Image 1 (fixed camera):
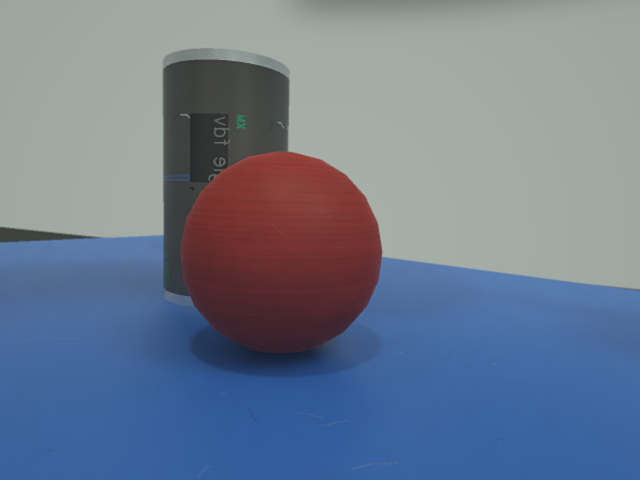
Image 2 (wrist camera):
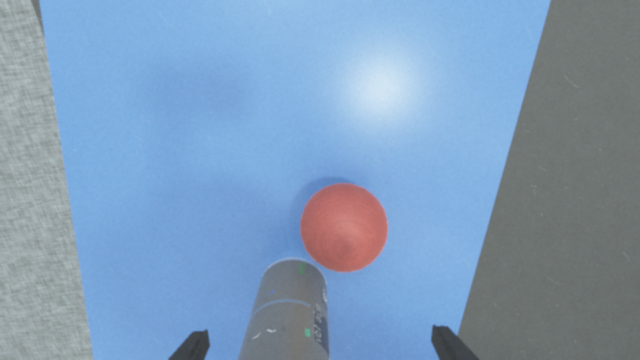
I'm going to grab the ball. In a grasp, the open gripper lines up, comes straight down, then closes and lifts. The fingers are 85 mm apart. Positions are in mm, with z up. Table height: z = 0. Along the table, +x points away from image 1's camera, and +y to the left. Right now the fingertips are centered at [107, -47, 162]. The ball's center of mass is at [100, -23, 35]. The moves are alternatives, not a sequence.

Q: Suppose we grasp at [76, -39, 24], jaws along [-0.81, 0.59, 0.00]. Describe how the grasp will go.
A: It slips out as the fingers close.

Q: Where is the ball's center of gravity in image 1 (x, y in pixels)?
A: [282, 252]

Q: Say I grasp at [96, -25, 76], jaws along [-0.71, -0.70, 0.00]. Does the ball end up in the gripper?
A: No.

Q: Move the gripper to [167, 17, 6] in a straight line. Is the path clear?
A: No.

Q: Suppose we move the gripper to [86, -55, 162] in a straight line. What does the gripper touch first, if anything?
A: Nothing
